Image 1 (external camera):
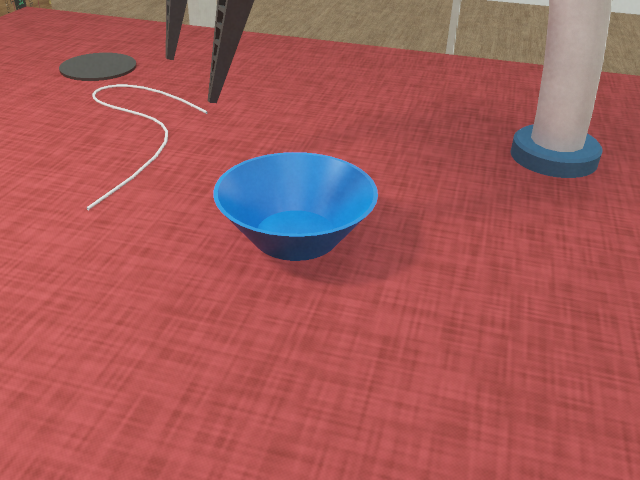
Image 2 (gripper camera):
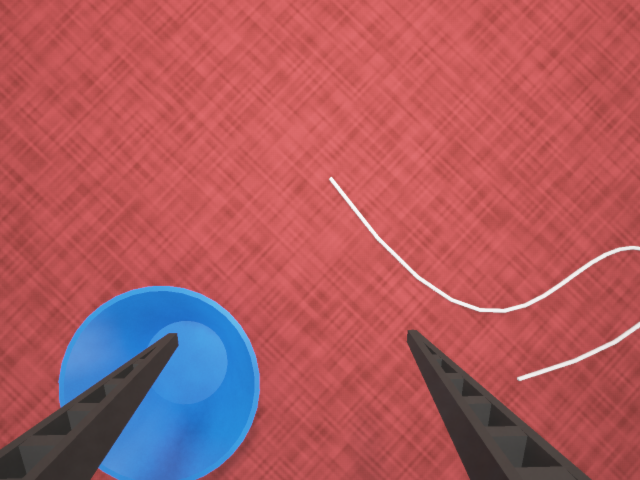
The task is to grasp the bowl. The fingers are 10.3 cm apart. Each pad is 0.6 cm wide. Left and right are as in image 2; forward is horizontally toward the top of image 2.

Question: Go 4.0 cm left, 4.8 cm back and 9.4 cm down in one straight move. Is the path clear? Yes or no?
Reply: Yes
